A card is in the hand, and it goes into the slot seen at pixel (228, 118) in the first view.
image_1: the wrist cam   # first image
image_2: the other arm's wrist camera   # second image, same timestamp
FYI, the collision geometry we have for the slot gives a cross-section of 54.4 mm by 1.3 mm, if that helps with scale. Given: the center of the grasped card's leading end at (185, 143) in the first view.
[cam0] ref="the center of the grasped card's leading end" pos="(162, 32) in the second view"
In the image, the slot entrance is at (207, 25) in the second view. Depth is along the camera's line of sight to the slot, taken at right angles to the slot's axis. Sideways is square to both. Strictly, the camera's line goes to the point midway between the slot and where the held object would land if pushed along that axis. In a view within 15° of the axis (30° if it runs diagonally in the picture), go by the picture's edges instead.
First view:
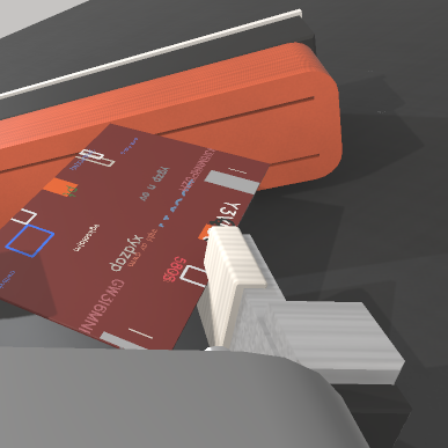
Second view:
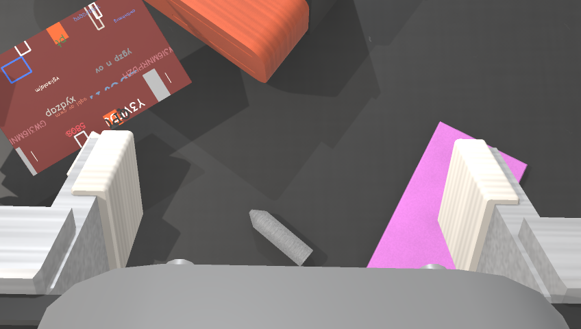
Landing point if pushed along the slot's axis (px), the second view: (183, 7)
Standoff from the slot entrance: 16.0 mm
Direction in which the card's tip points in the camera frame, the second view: [0.84, -0.52, 0.11]
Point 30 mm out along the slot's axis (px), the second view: (167, 73)
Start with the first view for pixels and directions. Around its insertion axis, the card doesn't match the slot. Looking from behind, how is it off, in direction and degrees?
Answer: Clockwise by 20°
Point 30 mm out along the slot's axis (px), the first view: (236, 155)
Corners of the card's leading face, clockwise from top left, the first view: (114, 124), (265, 162), (265, 164), (114, 126)
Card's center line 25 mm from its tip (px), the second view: (115, 59)
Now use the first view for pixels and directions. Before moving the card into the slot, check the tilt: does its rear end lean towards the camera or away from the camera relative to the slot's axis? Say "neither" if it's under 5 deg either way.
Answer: neither
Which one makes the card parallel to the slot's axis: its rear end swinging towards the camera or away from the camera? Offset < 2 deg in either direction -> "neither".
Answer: neither
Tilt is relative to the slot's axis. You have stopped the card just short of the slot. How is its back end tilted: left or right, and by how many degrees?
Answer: Left, 21°
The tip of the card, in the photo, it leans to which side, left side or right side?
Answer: right
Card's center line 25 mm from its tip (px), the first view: (155, 181)
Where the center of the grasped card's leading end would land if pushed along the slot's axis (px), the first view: (185, 124)
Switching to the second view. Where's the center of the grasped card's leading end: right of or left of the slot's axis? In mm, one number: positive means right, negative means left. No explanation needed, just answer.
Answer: -13.8
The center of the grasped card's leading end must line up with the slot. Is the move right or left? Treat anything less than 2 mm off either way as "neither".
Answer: Right
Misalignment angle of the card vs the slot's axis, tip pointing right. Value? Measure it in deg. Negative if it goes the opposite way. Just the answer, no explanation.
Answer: 19
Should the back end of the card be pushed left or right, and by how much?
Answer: Right, 19°
